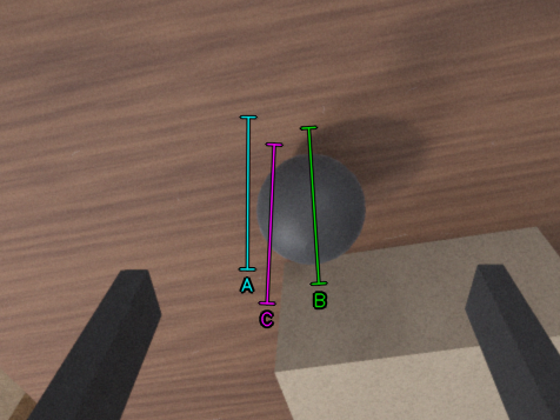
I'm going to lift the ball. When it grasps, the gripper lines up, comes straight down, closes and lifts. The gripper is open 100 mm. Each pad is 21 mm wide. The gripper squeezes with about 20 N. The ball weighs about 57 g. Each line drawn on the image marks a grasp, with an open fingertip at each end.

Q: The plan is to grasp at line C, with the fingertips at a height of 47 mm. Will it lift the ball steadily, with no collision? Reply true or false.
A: false
